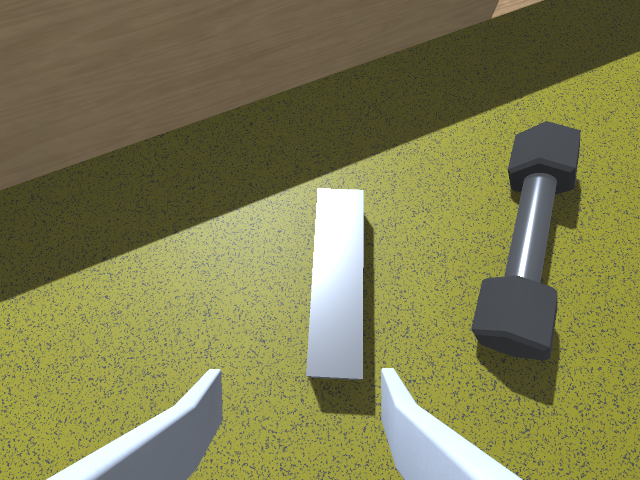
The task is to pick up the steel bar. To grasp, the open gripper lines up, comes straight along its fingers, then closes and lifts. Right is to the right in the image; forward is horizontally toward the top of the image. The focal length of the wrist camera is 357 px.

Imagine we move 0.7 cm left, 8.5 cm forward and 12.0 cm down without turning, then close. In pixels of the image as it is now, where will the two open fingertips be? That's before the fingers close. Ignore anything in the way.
(265, 277) and (343, 276)

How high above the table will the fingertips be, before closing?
1.3 cm

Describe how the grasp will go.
A finger hits the steel bar on the way in.

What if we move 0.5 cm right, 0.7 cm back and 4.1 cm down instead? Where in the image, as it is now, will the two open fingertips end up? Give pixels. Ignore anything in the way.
(253, 410) and (380, 409)
